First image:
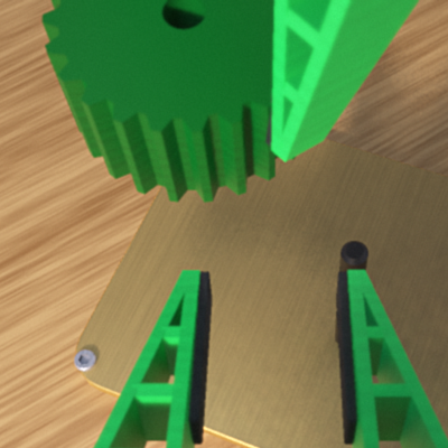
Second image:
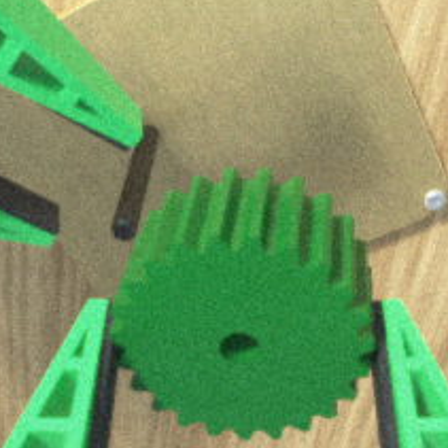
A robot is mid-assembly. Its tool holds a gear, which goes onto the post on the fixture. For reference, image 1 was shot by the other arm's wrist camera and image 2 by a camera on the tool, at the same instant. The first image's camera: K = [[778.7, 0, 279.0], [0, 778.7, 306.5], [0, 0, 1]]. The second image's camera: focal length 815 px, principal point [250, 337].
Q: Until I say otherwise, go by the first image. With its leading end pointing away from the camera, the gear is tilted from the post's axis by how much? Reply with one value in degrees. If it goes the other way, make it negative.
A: 3.2
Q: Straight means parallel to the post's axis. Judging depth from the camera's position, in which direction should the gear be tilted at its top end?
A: Away from the camera's position
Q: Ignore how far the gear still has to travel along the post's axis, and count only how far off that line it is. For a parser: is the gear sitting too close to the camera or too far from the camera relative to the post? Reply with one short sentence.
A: It is too far from the camera.
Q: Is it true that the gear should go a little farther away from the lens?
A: No
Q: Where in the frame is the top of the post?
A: [354, 250]
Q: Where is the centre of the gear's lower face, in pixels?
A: [197, 95]
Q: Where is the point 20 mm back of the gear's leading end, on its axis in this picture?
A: [185, 21]
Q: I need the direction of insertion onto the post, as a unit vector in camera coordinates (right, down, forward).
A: [0.04, 0.40, 0.91]
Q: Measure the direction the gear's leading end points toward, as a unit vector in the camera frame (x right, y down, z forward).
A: [0.00, 0.35, 0.94]
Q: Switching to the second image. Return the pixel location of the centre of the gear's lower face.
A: [251, 274]
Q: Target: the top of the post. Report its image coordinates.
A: [123, 232]
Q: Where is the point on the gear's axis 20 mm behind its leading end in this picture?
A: [241, 340]
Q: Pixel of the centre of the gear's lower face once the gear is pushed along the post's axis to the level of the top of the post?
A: [255, 182]
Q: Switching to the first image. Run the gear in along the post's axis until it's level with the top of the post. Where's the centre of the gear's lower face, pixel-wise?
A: [217, 196]
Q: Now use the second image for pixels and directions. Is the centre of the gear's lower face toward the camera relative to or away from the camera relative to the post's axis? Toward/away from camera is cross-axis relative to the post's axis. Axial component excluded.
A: Toward
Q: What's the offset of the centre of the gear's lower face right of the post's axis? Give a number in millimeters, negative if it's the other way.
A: 28.4
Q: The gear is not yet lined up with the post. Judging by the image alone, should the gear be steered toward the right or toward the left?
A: Toward the left
